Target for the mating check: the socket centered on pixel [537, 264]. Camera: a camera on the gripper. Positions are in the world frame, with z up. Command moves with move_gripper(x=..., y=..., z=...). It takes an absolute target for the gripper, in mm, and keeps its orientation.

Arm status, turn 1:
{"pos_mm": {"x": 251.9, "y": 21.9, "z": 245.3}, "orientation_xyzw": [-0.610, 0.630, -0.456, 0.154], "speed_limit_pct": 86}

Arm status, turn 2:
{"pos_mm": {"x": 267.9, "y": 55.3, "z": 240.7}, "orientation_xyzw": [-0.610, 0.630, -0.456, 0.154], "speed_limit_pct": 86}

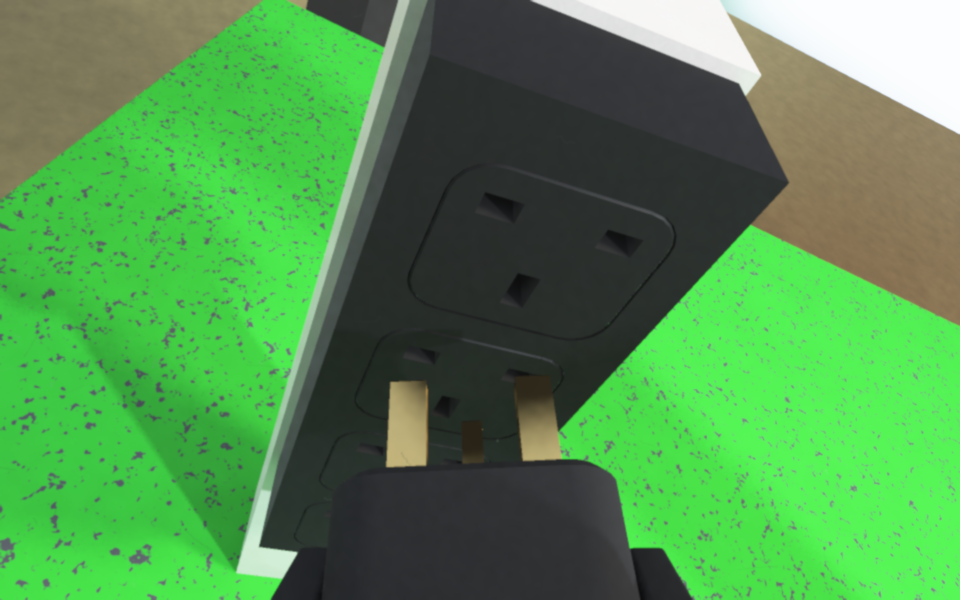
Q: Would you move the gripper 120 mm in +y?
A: move_gripper(x=267.9, y=175.3, z=240.7)
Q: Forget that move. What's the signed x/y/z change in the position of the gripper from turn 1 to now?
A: {"x": 16.0, "y": 33.4, "z": -4.6}
